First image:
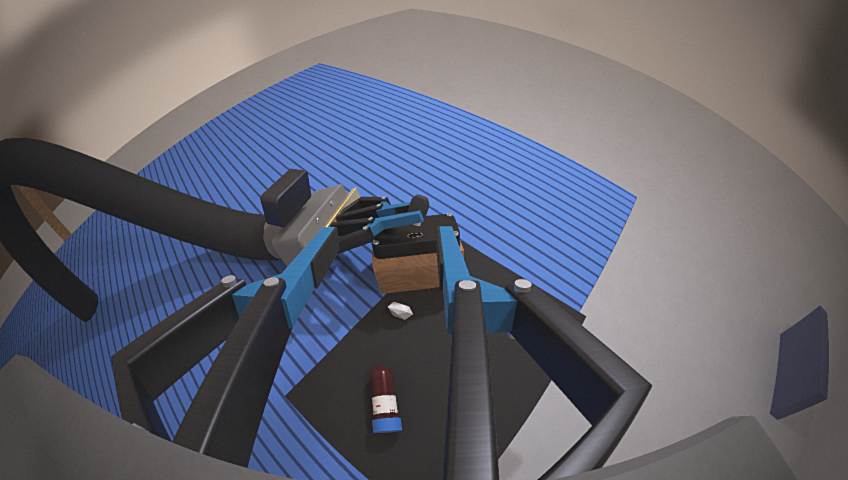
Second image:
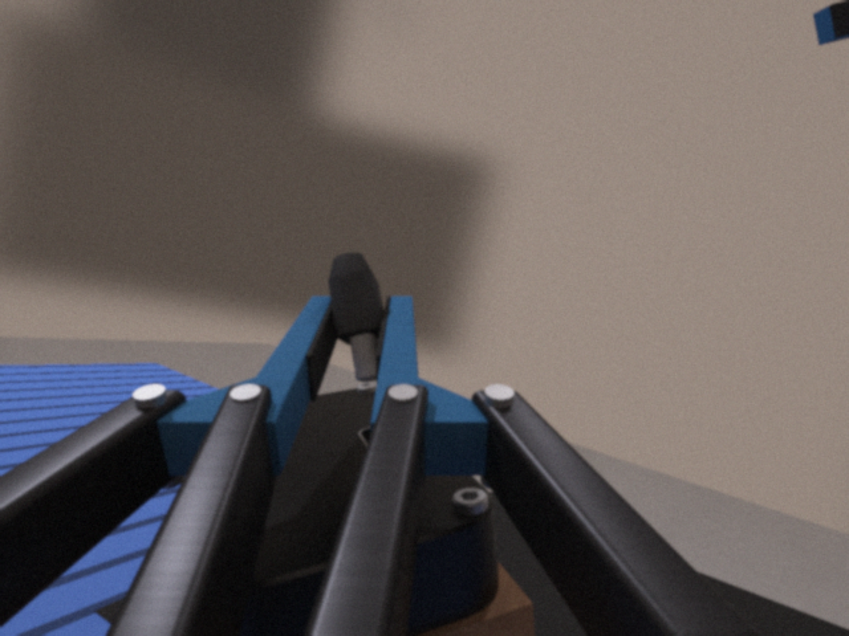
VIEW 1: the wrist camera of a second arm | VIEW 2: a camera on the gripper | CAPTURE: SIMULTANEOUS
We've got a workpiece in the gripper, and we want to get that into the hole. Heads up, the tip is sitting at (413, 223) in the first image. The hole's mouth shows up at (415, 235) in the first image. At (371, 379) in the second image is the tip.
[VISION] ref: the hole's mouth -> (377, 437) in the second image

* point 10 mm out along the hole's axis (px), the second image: (373, 397)
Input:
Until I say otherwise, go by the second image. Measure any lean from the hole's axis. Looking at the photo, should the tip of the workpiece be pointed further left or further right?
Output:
It should be pointed further left.
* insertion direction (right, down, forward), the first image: [0.07, 0.83, 0.56]
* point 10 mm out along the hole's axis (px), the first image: (414, 226)
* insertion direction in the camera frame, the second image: [0.09, 0.98, 0.15]
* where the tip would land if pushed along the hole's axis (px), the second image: (377, 436)
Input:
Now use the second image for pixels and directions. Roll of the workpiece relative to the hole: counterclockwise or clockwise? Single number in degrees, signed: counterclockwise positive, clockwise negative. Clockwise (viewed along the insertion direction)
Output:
-20
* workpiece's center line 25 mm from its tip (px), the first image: (420, 201)
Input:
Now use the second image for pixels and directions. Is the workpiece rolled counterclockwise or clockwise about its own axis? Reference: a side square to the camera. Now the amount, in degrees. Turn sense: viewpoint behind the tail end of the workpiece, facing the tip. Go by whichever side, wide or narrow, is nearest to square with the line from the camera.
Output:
clockwise, 8°
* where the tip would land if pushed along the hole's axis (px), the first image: (415, 235)
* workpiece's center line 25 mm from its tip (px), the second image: (353, 279)
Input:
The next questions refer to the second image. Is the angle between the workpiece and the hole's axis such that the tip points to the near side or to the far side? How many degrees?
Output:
near side, 20°
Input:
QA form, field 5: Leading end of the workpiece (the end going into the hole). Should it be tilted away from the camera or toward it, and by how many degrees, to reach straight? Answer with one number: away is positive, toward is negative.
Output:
20°
